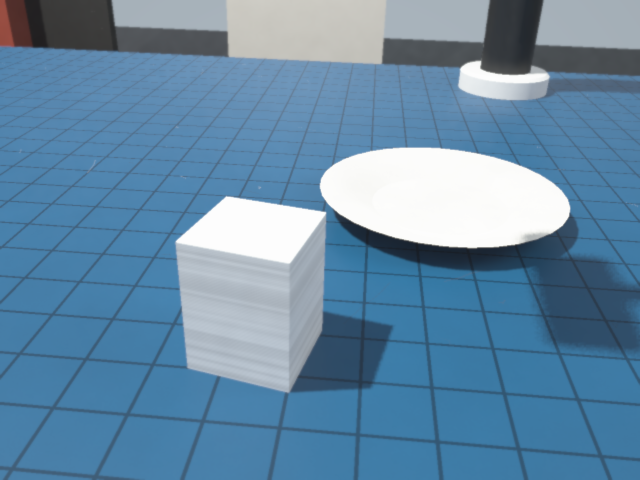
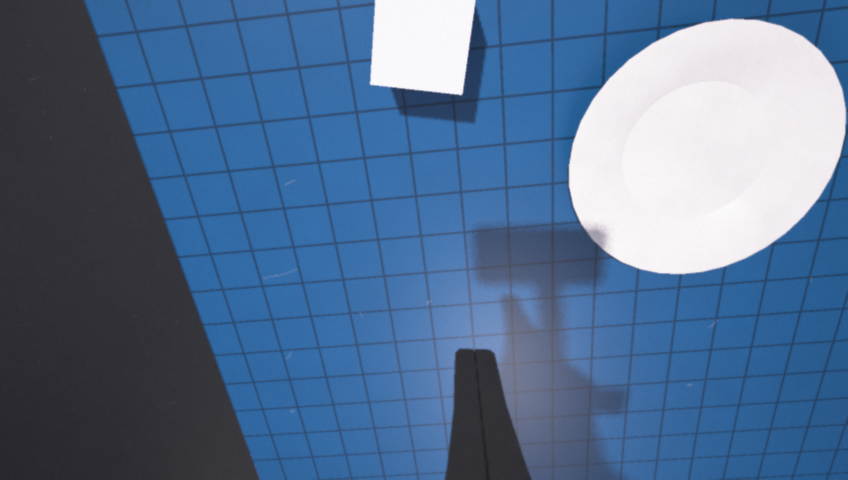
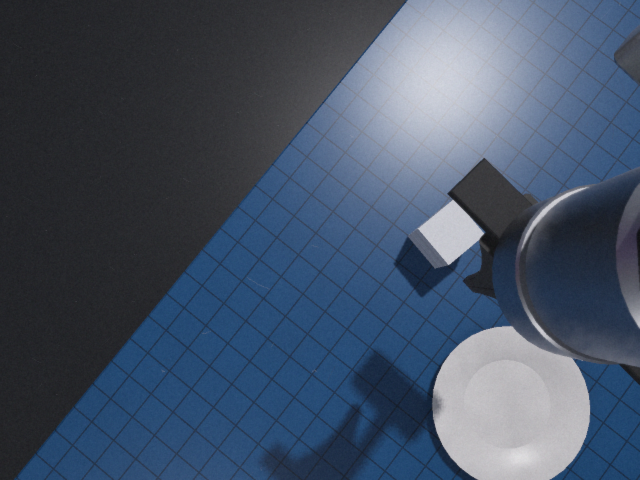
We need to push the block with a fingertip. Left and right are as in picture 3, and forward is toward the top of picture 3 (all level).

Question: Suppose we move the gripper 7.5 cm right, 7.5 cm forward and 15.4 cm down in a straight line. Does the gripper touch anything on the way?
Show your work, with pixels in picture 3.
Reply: Path of the gripper's tip: (469, 284) to (502, 205)
Height above the table: 19.7 cm to 4.3 cm
Nothing is in the way.
Answer: No
